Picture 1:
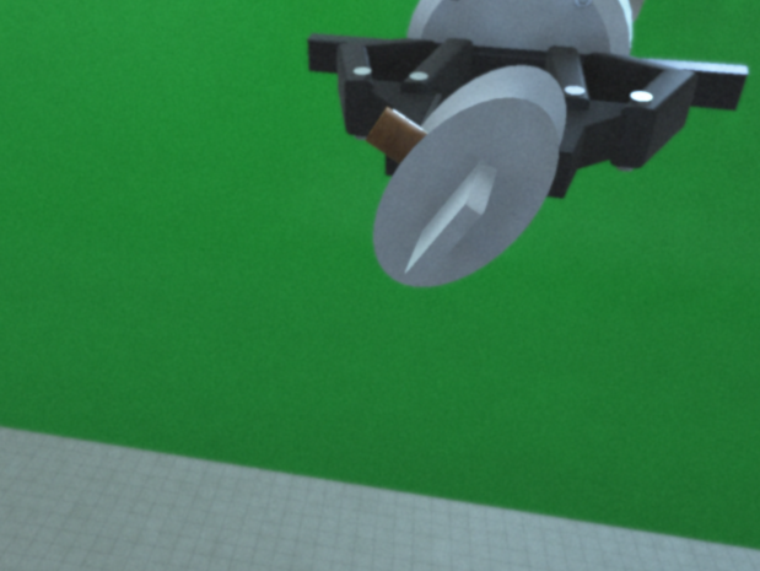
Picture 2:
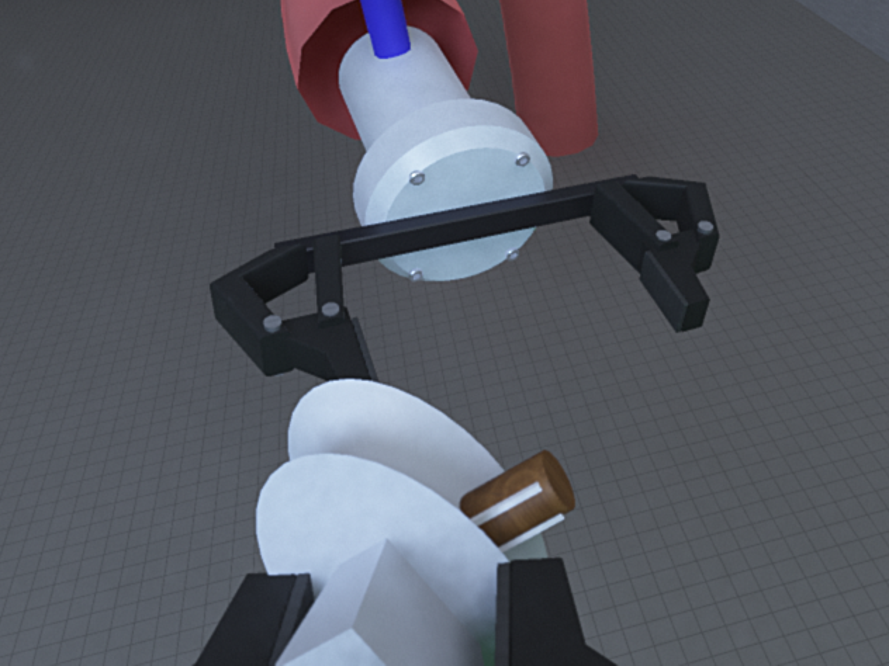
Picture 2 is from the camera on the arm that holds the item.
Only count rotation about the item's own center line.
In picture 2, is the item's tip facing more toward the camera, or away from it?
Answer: Away
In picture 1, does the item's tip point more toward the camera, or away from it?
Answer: Toward
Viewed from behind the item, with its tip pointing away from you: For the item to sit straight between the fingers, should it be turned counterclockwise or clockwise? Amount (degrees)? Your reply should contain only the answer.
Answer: Clockwise, 30°
